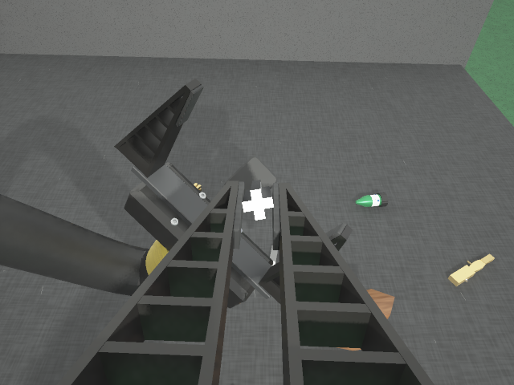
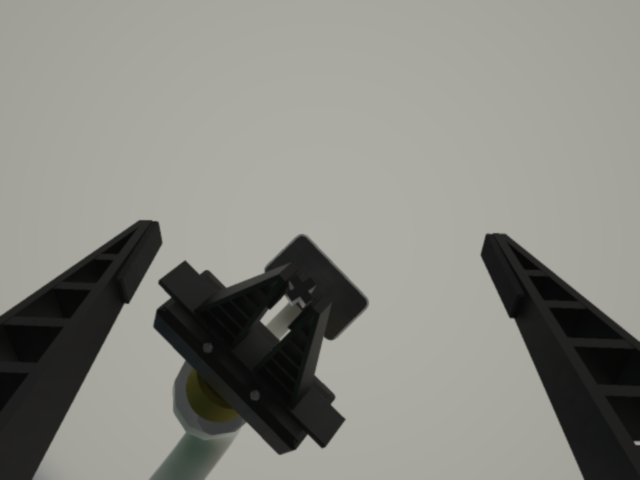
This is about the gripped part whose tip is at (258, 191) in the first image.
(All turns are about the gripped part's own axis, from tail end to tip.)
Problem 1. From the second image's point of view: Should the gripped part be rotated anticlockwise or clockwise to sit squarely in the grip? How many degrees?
Anticlockwise, 12 degrees
